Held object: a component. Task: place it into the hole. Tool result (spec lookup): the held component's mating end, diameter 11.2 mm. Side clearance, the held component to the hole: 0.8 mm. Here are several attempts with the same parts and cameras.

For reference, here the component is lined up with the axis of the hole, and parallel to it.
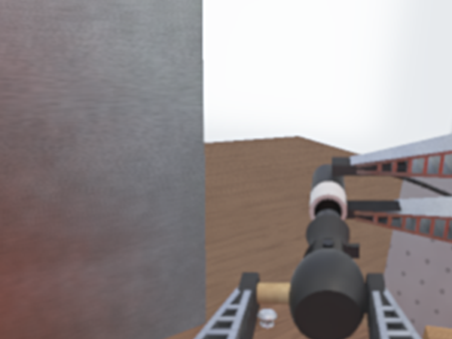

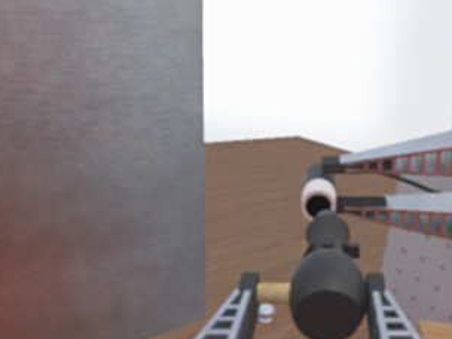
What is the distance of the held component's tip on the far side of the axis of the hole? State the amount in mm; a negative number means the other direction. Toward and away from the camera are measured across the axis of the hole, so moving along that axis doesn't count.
-5.3
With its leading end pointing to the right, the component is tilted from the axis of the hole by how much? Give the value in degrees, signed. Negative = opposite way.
0
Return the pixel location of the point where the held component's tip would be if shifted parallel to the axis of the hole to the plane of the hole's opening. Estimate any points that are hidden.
x=328, y=196
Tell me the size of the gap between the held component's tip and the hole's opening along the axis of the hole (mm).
26.0

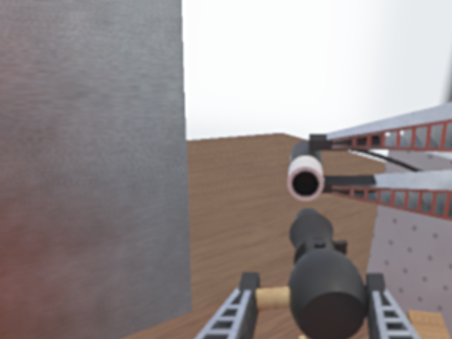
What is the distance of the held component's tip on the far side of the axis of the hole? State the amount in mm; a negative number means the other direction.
+5.5
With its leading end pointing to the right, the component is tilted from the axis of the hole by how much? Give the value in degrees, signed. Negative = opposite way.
-7
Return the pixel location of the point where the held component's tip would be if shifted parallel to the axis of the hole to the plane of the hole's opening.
x=307, y=195
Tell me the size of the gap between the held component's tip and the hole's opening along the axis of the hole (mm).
24.1

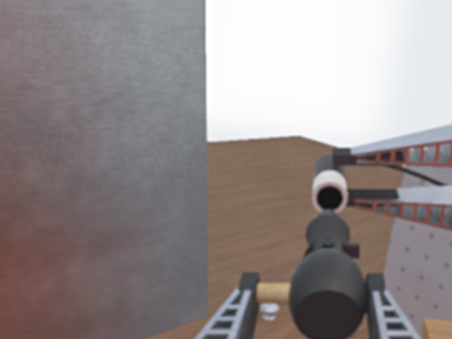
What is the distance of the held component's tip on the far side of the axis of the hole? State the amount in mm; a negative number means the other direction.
0.0
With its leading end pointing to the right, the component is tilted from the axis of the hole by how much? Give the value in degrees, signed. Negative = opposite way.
0
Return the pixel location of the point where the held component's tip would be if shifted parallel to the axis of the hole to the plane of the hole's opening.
x=328, y=198
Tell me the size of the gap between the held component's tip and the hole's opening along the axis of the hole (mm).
23.3
